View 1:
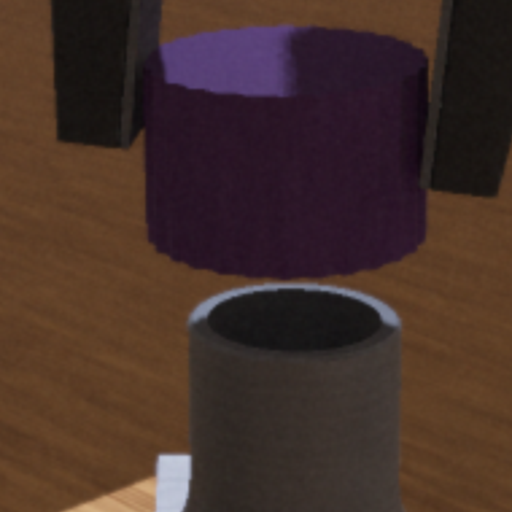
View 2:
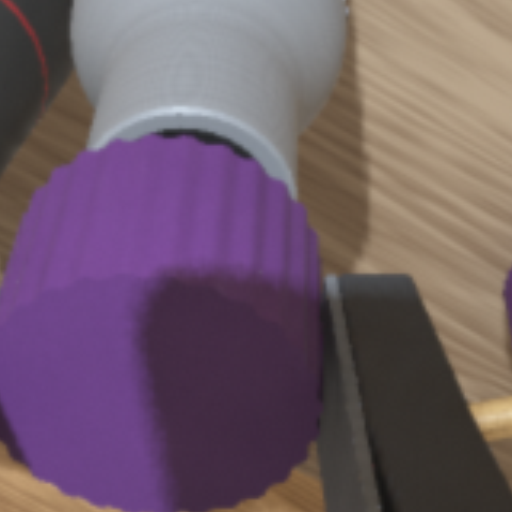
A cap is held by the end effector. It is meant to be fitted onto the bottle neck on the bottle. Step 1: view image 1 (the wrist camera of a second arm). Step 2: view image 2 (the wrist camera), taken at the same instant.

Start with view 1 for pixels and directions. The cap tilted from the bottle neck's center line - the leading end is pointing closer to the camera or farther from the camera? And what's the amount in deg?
0 deg
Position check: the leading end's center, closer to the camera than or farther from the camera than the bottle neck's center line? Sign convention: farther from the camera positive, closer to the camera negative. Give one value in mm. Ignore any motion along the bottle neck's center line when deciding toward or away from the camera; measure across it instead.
+0.1
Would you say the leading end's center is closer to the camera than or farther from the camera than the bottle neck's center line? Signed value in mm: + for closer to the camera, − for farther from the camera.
-0.1
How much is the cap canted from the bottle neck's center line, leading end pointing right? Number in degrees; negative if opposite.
0
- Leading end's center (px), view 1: [285, 231]
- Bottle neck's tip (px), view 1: [294, 318]
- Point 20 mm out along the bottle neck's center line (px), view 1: [294, 142]
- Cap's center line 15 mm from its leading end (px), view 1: [284, 97]
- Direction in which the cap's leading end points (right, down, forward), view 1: [0.04, 0.96, 0.28]
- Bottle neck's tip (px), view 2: [185, 207]
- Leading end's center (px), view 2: [168, 266]
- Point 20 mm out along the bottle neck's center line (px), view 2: [169, 336]
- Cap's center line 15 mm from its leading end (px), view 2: [152, 374]
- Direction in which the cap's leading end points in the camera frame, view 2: [0.10, -0.71, 0.70]
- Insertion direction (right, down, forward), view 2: [0.10, -0.70, 0.70]
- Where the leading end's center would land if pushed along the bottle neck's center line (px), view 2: [176, 206]
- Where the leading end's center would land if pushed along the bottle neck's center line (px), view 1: [285, 318]
